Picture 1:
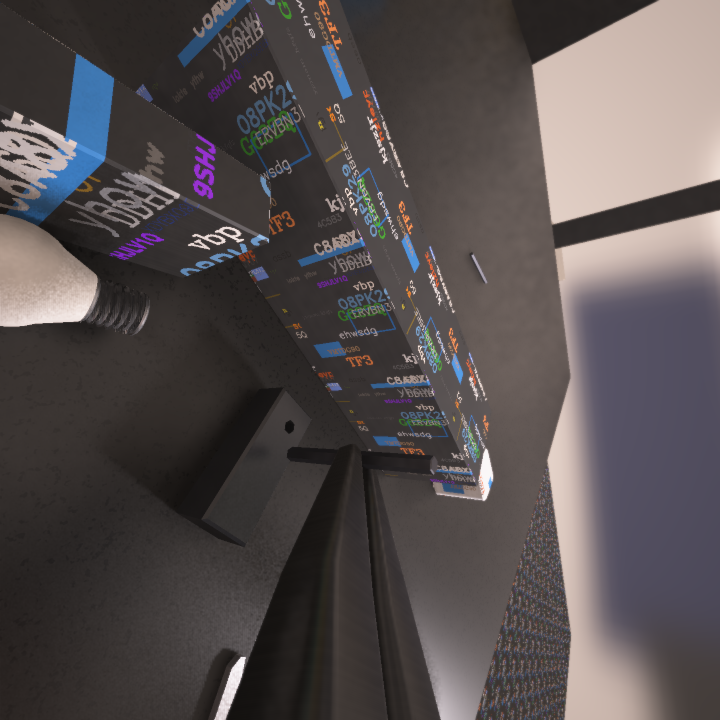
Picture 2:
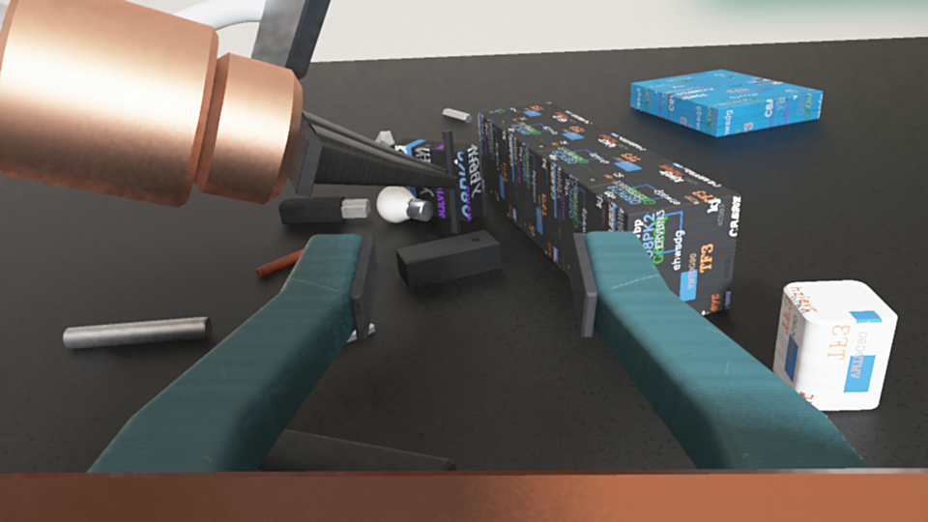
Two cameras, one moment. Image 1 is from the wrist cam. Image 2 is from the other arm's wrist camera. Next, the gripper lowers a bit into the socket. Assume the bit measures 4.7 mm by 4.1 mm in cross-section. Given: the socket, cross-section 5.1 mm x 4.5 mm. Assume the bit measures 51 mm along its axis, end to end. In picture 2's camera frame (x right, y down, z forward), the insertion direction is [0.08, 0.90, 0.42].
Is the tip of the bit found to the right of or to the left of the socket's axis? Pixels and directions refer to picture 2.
Left
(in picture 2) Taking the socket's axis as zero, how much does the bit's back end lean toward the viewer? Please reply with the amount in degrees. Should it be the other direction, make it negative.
-0.2
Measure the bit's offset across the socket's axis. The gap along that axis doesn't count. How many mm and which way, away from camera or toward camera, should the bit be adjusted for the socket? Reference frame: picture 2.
4.1 mm away from the camera.
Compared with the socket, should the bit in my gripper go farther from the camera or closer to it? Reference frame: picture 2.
It should go farther from the camera.
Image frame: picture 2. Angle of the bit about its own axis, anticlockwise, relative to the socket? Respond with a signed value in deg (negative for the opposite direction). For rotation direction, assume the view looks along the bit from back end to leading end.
-0.6
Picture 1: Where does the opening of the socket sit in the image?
[289, 426]
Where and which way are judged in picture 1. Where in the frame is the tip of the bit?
[291, 453]
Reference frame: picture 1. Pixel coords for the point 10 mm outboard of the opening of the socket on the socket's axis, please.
[310, 427]
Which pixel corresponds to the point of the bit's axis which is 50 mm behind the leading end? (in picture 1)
[430, 464]
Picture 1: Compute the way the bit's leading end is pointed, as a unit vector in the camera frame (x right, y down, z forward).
[-0.82, 0.09, 0.57]
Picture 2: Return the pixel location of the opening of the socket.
[475, 239]
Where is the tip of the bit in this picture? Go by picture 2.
[456, 232]
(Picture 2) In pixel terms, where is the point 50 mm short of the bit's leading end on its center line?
[447, 132]
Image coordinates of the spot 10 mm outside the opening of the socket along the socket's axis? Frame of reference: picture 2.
[474, 221]
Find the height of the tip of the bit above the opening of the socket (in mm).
6.6 mm
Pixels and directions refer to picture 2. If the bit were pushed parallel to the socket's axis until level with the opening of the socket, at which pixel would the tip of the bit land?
[457, 244]
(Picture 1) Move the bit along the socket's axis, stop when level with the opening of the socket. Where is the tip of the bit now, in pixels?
[277, 452]
